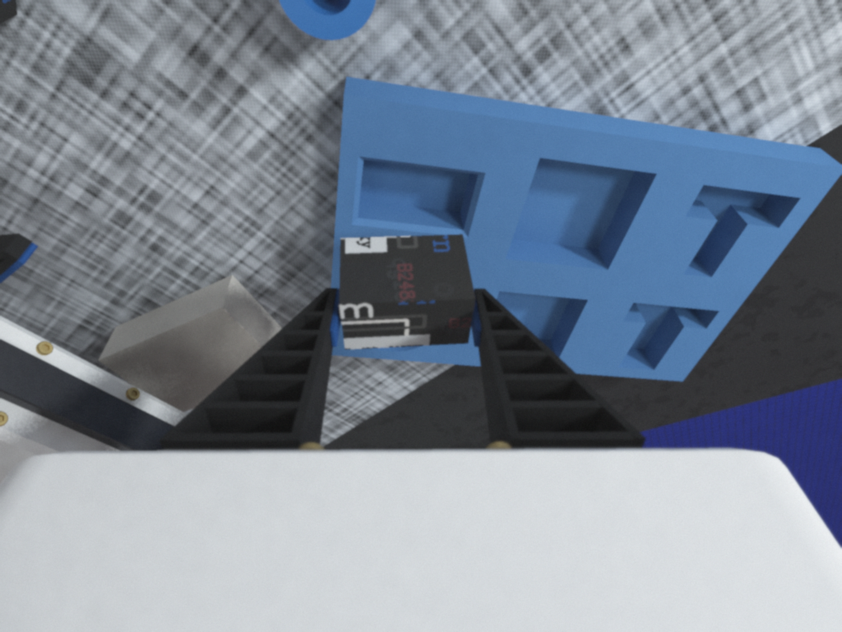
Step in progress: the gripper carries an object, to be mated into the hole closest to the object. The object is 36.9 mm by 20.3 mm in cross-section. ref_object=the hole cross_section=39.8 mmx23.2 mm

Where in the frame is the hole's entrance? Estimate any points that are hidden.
(416,199)
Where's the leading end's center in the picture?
(402,260)
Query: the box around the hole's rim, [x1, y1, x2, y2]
[357, 162, 478, 232]
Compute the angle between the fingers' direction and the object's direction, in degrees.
13.4 deg
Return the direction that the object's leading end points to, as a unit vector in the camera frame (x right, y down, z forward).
[-0.08, -0.77, 0.64]
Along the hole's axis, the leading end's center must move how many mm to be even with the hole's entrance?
31.2 mm
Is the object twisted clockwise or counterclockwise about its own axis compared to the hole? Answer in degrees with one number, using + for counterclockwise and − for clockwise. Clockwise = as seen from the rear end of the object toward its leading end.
8.2
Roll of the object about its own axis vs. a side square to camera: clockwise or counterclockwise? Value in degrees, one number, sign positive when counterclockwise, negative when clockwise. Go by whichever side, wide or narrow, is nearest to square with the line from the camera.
-3.7
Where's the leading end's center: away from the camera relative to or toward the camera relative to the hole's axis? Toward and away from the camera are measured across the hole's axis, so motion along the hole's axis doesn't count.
Away
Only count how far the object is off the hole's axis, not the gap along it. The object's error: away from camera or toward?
Away from the camera.
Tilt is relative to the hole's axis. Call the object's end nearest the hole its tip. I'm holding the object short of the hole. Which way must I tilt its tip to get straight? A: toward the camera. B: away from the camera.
B
